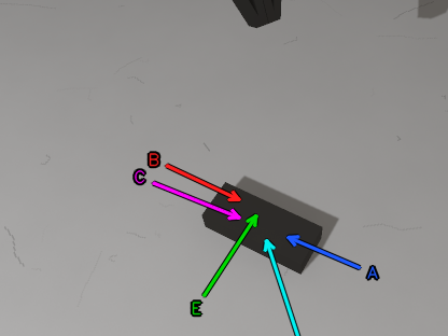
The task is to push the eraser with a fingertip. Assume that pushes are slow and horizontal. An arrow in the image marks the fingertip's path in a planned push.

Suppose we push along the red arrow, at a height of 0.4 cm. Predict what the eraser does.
It slides, and turns clockwise by about 10° (seen from above).
